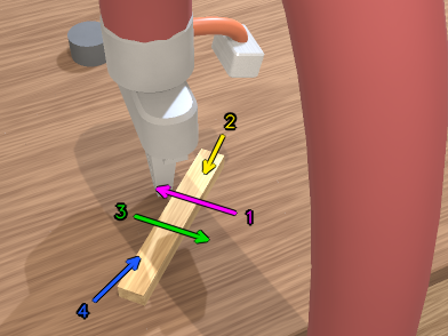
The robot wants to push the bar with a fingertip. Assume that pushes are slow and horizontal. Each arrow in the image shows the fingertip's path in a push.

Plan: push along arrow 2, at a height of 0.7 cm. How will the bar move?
It slides along with almost no turn.
